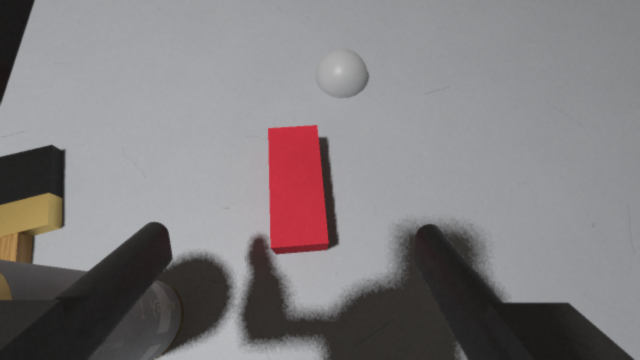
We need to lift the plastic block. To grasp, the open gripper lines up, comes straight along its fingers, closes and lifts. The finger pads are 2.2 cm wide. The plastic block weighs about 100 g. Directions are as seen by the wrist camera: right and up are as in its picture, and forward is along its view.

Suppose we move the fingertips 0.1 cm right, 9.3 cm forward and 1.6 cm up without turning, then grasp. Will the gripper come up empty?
No.

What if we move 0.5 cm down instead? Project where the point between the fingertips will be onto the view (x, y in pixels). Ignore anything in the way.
[293, 256]

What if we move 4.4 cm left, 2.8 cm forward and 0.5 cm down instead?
[218, 241]

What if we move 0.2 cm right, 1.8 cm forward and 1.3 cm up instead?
[300, 211]

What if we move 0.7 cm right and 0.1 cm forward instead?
[308, 243]

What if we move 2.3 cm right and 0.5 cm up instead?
[344, 233]

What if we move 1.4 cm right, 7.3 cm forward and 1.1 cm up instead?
[323, 206]

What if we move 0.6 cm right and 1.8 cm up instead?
[305, 203]

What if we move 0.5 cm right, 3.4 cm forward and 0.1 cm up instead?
[307, 229]
